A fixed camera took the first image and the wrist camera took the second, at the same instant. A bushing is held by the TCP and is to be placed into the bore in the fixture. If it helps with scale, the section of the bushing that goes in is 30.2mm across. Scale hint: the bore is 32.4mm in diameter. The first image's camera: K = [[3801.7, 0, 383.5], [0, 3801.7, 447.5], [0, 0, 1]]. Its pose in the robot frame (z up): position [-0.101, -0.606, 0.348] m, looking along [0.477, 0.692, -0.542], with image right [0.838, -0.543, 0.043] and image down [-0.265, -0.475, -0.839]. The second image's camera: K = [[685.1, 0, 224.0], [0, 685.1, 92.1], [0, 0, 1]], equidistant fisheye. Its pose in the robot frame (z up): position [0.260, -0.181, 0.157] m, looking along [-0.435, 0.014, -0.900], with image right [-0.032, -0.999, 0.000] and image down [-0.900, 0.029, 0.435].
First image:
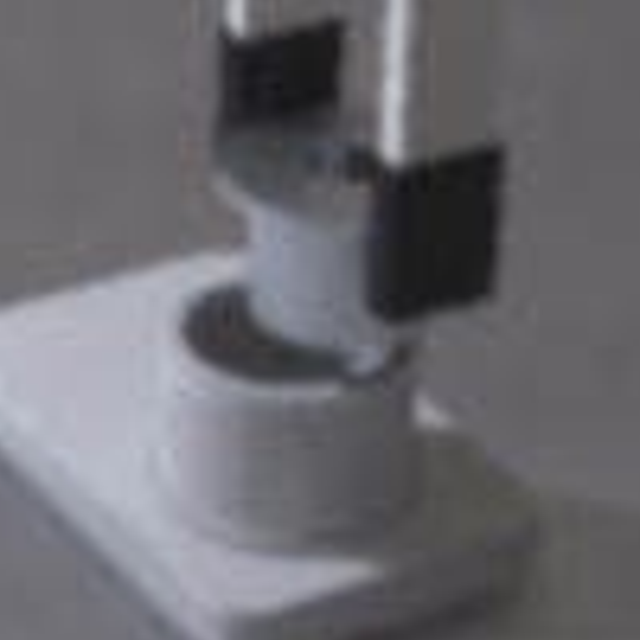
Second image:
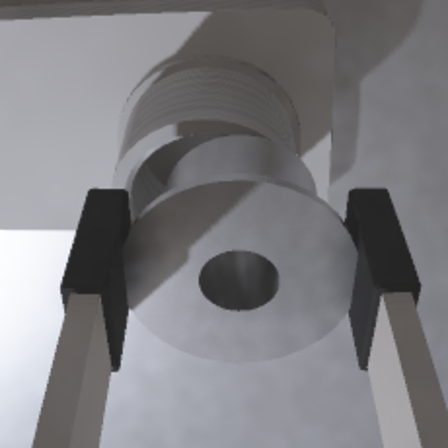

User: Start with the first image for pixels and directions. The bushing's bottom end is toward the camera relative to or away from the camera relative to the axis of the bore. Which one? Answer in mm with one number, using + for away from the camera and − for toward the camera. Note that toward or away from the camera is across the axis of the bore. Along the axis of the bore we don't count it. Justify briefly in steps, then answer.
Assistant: The first image: leading end at (345, 301), bore at (290, 328)
The second image: leading end at (241, 202), bore at (206, 204)
Let g be the gap along the axis, d the offset away from the first image's camera, and s the offset to the right in the first image
s ≈ 8.5 mm
In the first image it looks 4.5 mm out along the axis: 0.86 g + 0.52 d = 4.5
In the second image it looks 6.8 mm across the axis (right is positive): -0.88 d + 0.48 s = 6.8
Solving: g = 7.1 mm, d = -3.1 mm
=> -3.1
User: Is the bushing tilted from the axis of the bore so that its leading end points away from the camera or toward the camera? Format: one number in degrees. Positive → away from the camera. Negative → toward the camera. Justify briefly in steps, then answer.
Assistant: If it were straight, the bushing would be seen about 59° from end-on
It's seen about 61° from end-on
Its back end leans 61 - 59 = 2° away from the camera, so its leading end points toward the camera
=> -2
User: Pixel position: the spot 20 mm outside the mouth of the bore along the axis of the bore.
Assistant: (294, 217)
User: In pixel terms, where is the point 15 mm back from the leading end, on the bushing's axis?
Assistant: (349, 216)
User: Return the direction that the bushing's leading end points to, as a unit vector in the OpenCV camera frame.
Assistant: [-0.04, 0.86, 0.51]
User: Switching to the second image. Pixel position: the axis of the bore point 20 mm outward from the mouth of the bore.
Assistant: (204, 266)
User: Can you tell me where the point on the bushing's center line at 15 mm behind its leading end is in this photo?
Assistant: (240, 248)
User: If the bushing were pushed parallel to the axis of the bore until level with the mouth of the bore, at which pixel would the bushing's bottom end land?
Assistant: (240, 182)
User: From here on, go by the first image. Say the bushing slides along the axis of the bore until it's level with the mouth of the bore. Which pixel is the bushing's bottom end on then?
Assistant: (344, 340)
